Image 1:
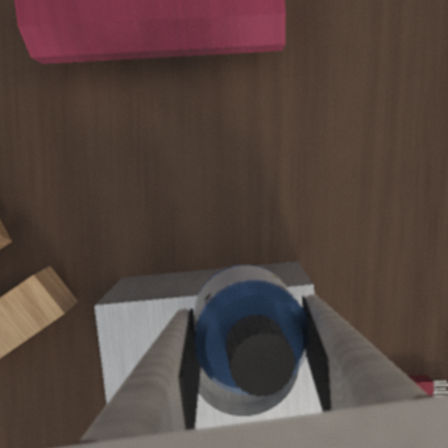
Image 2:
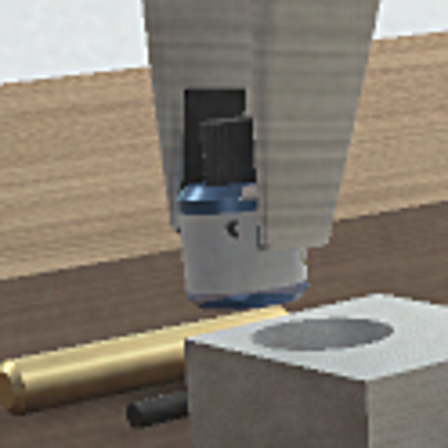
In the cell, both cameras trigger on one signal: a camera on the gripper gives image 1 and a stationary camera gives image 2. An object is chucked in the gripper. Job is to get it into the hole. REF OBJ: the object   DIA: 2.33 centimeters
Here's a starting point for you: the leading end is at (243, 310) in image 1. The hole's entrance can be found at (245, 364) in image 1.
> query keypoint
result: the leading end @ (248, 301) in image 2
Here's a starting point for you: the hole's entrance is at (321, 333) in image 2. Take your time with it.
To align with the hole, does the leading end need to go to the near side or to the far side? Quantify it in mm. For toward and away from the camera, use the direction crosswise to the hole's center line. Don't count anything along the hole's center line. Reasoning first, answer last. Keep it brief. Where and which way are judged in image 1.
Image 1: leading end at (243, 310), hole at (245, 364)
Image 2: leading end at (248, 301), hole at (321, 333)
Let g be the gap along the axis, d the offset away from image 1's camera, and s the offset to the right in image 1
s ≈ 0.2 mm
In image 1 it looks -12.6 mm out along the axis: 0.36 g + 0.93 d = -12.6
In image 2 it looks 7.0 mm out along the axis: 0.97 g + 0.14 d + 0.18 s = 7.0
Solving: g = 9.7 mm, d = -17.3 mm
Answer: Far side, 17.3 mm

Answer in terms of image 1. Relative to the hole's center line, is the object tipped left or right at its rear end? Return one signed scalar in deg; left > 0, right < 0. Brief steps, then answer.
Leading end at (243, 310)
30 mm back along its center line: (259, 354)
If it were straight, that would be at (245, 354)
The difference has a component of 13.3 px right
At about 5.44 px/mm, that's 13.3 / 5.44 = 2.4 mm
Its rear end leans asin(2.4 / 30) = 5° that way, so its leading end points left
Answer: -5

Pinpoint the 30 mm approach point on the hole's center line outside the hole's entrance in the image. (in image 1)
(248, 418)

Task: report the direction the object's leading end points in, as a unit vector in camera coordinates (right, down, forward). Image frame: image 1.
[-0.19, -0.13, 0.97]

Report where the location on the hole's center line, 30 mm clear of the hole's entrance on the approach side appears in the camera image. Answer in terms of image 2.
(313, 184)

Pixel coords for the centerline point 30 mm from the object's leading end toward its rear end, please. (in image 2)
(232, 148)

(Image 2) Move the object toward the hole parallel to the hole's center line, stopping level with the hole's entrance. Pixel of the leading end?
(251, 349)

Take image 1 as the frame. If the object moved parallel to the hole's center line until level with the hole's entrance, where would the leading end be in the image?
(242, 301)

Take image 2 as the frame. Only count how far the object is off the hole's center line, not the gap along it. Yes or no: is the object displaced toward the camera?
Yes
